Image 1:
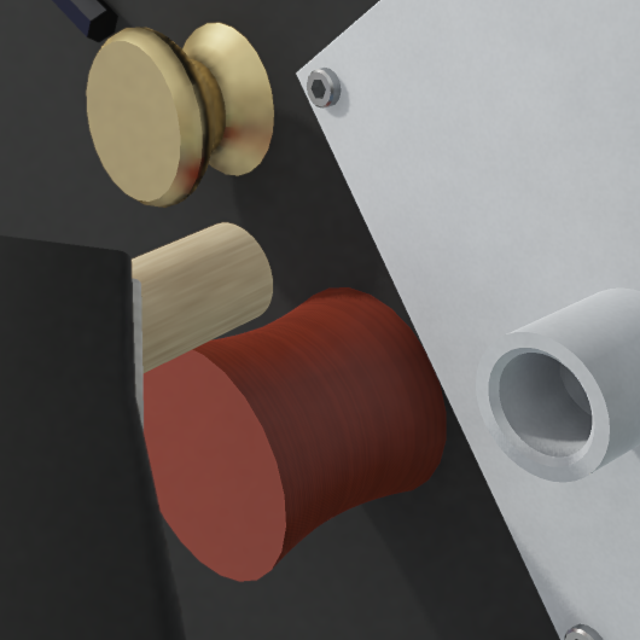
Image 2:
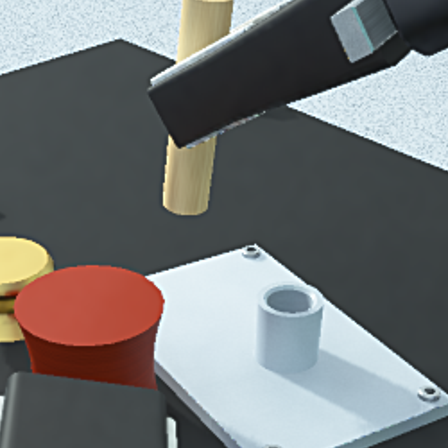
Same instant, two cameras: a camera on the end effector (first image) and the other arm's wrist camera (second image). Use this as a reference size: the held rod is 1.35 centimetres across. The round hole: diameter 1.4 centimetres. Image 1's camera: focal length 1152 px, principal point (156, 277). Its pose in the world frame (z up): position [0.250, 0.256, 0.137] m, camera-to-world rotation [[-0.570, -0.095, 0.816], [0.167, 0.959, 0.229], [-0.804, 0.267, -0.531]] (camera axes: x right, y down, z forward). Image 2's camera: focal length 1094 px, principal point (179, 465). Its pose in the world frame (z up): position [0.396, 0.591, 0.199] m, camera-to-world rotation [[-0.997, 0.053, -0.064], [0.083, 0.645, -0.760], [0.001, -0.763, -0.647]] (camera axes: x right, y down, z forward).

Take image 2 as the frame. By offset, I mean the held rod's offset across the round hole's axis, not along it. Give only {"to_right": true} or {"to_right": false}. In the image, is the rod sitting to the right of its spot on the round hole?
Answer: {"to_right": false}
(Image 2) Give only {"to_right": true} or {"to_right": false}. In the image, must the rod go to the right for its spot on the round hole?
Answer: {"to_right": true}
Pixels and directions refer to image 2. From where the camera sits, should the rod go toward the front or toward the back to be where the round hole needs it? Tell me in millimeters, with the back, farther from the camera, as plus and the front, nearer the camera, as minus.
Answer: -16.6 mm
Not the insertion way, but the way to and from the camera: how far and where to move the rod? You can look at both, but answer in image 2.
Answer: 16.6 mm closer to the camera
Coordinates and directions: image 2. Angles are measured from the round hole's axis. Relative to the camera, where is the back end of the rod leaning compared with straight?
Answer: Toward the camera
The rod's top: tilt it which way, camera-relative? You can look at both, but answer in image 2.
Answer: Away from the camera.
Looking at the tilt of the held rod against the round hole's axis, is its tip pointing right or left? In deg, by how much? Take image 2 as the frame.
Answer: left, 6°
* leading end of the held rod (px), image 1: (235, 271)
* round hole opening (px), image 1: (539, 407)
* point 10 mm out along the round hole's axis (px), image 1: (487, 434)
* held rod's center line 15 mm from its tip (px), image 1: (152, 309)
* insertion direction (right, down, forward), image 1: [0.80, -0.27, 0.53]
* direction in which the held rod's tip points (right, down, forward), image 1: [0.74, -0.32, 0.59]
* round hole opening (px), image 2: (290, 298)
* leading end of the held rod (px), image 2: (185, 203)
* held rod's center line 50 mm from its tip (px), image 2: (204, 36)
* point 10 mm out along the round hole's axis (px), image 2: (292, 269)
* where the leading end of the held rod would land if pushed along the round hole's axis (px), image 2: (184, 267)
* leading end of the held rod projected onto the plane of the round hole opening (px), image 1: (351, 231)
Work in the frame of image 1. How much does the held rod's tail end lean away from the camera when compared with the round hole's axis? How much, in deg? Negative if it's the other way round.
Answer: -4
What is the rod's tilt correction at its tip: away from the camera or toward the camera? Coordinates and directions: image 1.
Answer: The tip needs 4° toward the camera.
